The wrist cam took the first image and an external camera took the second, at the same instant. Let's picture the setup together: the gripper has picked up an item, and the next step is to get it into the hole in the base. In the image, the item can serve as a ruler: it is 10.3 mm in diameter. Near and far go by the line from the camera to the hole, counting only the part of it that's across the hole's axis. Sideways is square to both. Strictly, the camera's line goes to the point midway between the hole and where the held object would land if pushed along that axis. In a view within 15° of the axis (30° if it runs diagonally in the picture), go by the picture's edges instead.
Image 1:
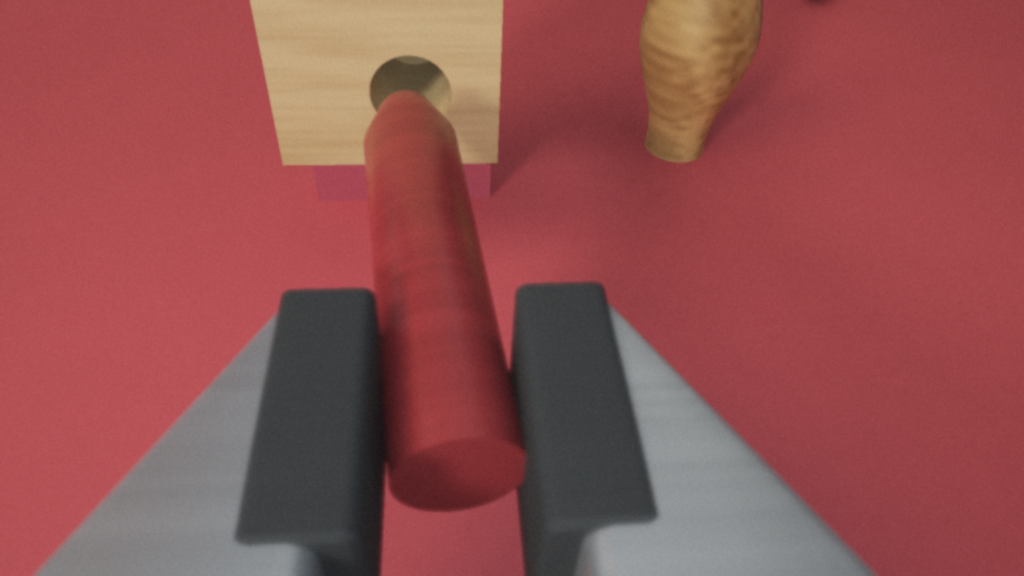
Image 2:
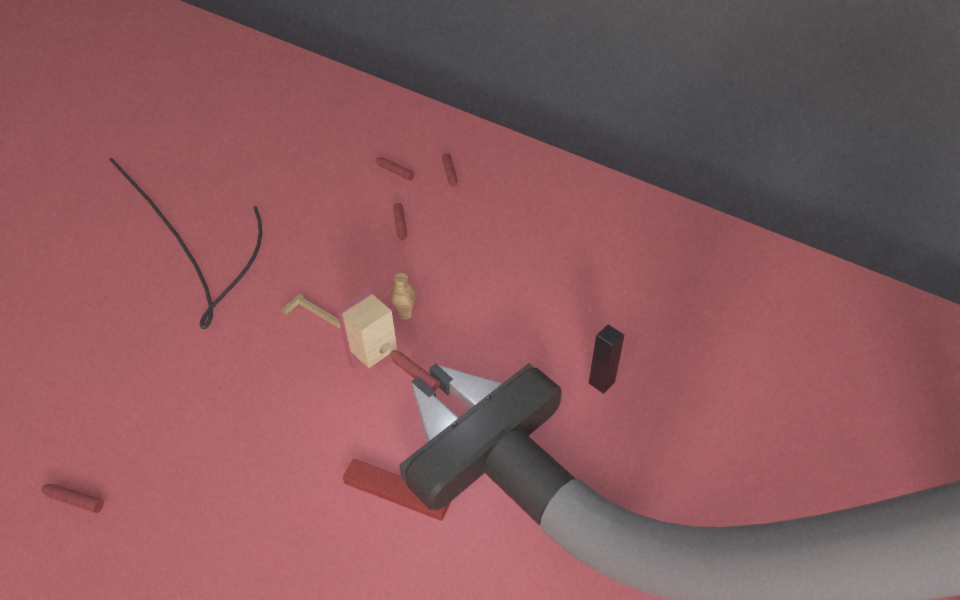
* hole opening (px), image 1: [410, 94]
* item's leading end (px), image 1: [406, 114]
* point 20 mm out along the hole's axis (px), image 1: [407, 182]
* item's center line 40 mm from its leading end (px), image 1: [447, 391]
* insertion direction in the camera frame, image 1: [-0.08, -0.68, 0.73]
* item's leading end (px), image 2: [392, 353]
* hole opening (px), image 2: [384, 348]
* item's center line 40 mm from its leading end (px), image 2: [428, 381]
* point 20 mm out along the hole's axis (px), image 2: [400, 362]
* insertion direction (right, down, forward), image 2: [-0.68, -0.54, 0.49]
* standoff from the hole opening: 10.3 mm
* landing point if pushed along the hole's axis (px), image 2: [384, 346]
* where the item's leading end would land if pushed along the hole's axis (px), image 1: [408, 73]

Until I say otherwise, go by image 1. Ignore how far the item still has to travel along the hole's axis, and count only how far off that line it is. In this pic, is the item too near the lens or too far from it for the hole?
Too near

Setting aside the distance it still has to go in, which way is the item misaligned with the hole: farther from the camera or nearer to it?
Nearer

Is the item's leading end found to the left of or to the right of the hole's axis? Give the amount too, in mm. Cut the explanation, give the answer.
left, 0.4 mm

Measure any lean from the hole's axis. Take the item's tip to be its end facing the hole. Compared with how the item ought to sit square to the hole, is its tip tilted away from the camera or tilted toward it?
Toward it

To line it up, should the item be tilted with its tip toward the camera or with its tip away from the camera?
Tilt it 2.7° with its tip away from the camera.

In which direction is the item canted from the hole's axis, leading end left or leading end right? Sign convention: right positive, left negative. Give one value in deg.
-6.0

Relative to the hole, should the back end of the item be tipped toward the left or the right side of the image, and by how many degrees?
Toward the left side, 6.0 degrees
